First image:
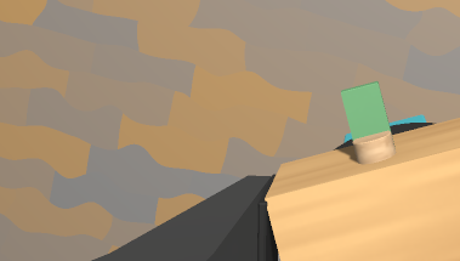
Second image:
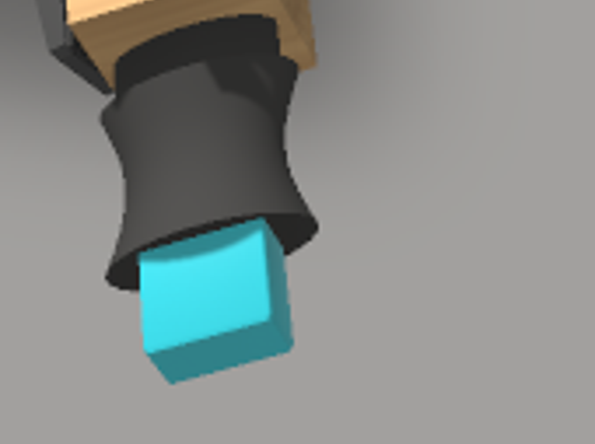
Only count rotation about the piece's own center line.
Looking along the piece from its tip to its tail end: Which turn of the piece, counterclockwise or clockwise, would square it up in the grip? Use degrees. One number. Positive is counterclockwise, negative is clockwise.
+16
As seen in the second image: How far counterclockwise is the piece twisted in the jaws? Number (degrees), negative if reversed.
-16
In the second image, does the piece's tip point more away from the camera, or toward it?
toward
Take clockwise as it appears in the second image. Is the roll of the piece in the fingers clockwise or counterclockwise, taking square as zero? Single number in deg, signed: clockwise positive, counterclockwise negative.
+16
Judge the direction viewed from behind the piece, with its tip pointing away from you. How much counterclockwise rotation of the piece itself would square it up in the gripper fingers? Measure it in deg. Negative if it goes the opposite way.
-16
